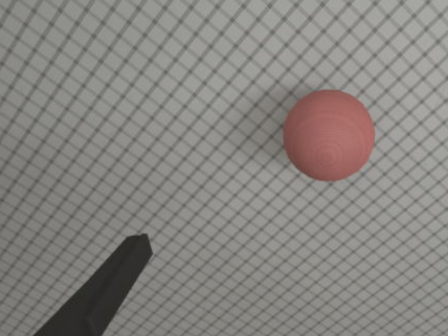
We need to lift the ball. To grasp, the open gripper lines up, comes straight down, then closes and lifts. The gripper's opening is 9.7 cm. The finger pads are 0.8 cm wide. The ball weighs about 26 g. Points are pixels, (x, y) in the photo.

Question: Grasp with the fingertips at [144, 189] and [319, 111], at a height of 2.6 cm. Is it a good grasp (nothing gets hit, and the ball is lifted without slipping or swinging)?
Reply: No
